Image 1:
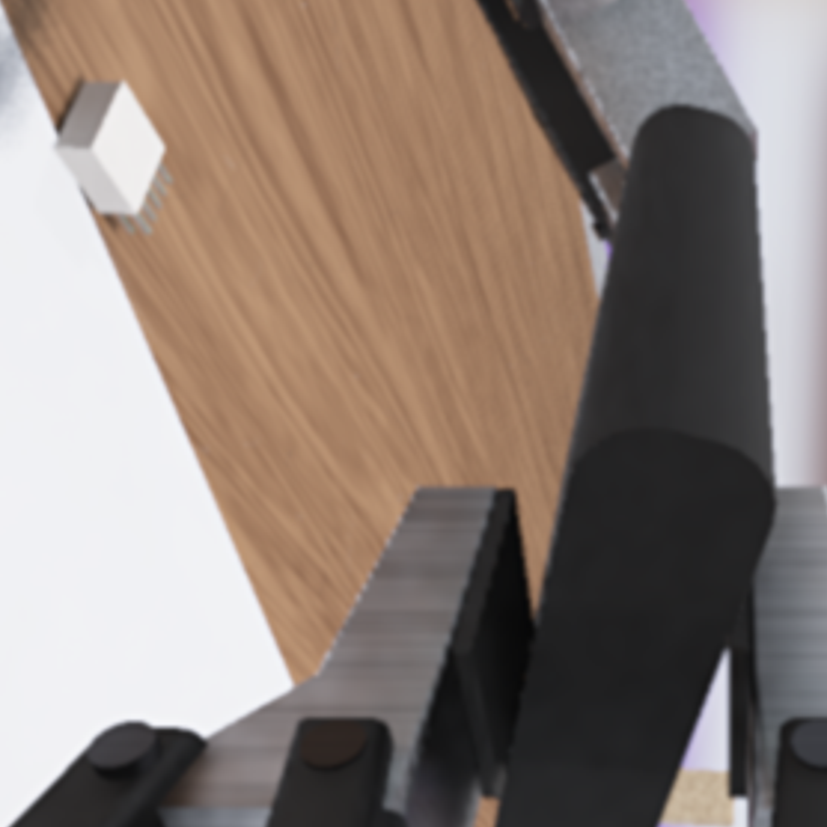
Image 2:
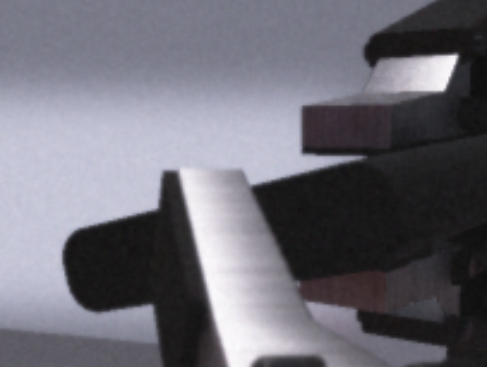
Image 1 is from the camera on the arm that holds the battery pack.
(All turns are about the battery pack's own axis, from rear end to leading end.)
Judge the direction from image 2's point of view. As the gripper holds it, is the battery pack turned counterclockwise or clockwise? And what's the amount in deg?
counterclockwise, 15°

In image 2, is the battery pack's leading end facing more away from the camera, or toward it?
toward

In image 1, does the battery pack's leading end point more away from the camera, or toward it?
away
